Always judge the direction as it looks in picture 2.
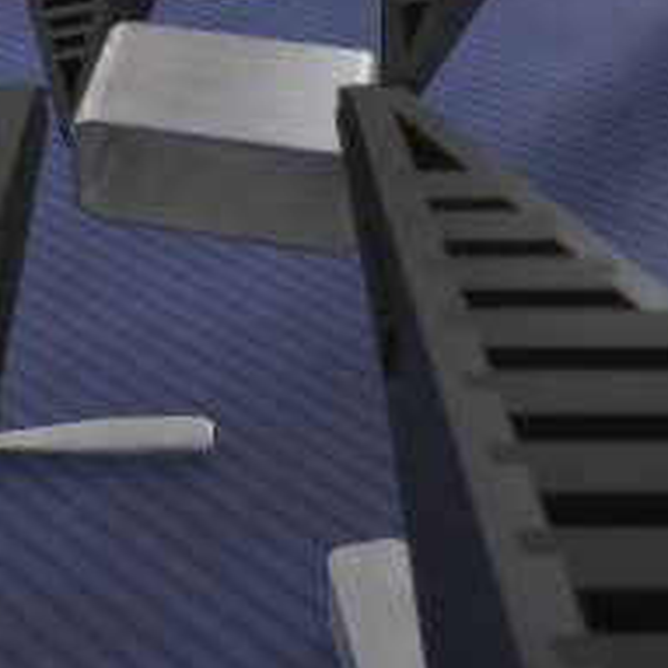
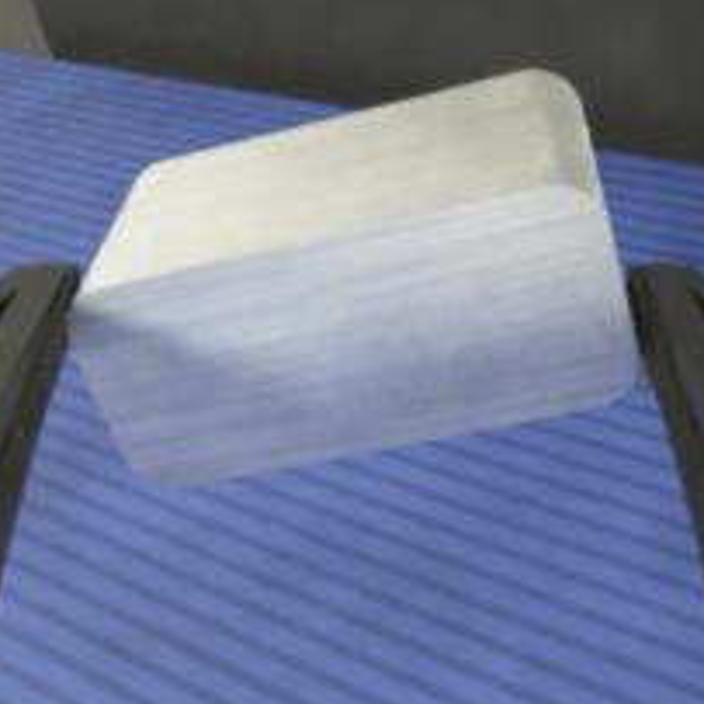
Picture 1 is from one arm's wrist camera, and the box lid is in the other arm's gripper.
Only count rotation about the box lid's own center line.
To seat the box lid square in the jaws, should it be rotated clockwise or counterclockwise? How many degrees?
17 degrees clockwise
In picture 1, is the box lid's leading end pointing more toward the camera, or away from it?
Toward
